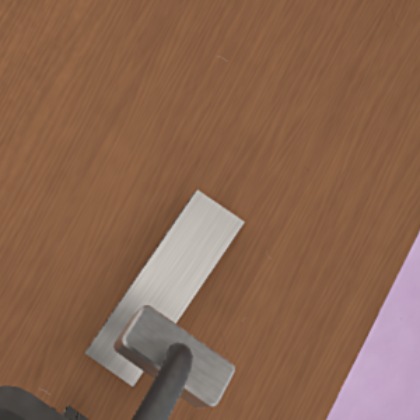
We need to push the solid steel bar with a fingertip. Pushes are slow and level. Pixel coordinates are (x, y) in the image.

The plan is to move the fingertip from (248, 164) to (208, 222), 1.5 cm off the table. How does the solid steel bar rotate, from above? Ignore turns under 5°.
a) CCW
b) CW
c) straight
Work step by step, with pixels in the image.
In the image, it goes mostly down.
The center of mass is at (163, 286).
The push's line passes through the center of mass.
Pushing down, through the center of mass, slides it with almost no turn.
Answer: c
